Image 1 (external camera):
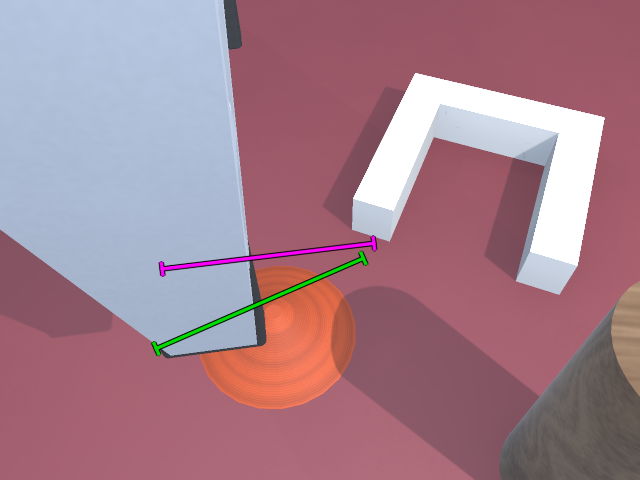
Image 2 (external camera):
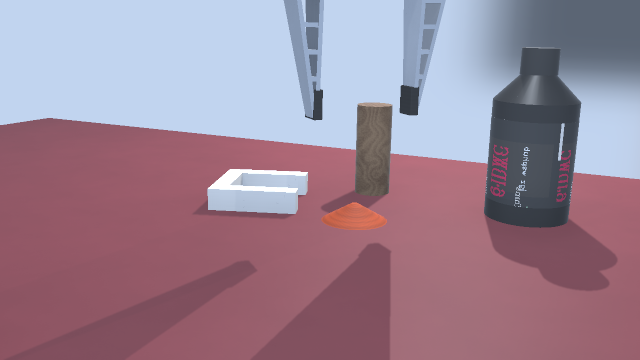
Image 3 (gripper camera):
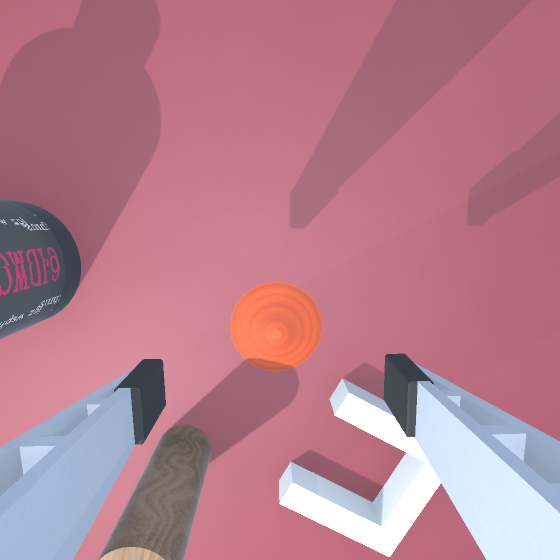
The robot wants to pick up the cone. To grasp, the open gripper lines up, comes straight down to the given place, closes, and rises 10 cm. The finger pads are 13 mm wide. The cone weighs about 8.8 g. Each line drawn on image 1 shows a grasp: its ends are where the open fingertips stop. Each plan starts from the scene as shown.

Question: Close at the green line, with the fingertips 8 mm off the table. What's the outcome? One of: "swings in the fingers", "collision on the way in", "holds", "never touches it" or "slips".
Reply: slips

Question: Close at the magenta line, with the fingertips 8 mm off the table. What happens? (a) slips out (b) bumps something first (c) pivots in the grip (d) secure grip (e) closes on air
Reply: b
